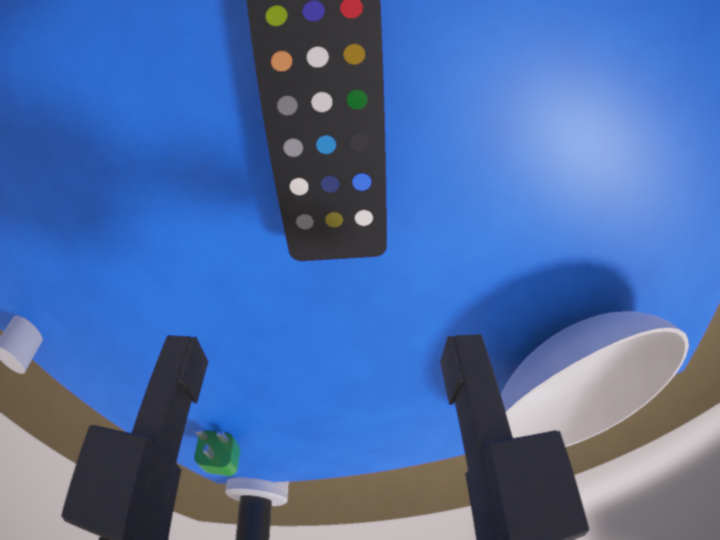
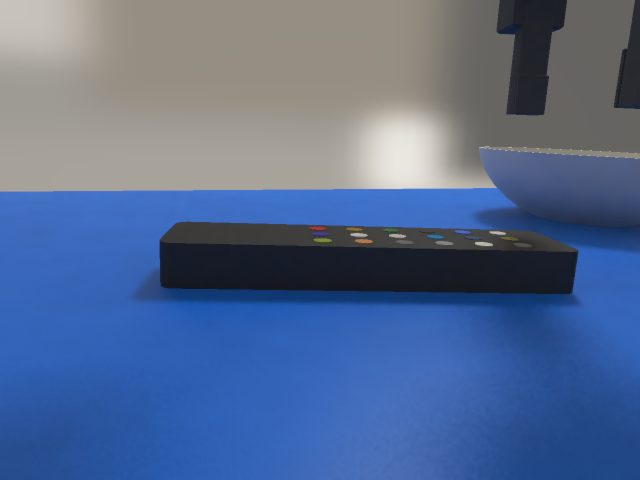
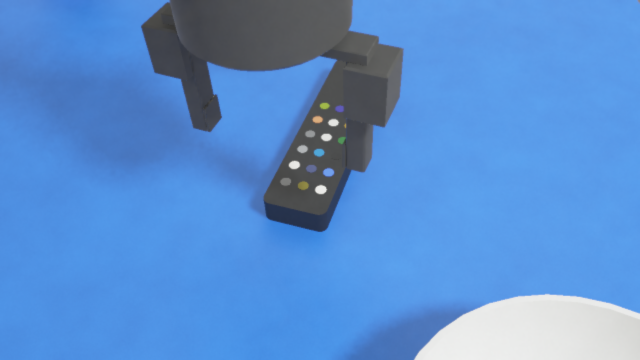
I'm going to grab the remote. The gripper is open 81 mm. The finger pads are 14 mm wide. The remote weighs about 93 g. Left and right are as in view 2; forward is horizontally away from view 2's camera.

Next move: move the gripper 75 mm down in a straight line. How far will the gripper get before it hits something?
About 70 mm
